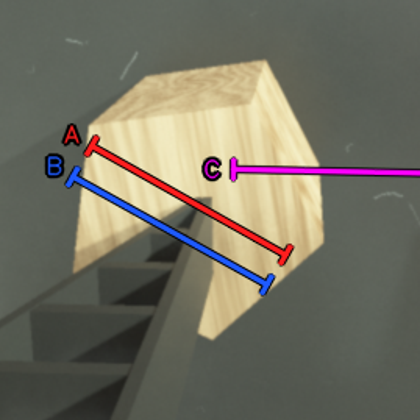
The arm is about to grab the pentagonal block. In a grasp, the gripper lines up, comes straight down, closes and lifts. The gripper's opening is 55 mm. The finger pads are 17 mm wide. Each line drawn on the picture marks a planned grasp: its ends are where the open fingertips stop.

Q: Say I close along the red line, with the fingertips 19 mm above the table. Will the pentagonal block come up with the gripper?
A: Yes
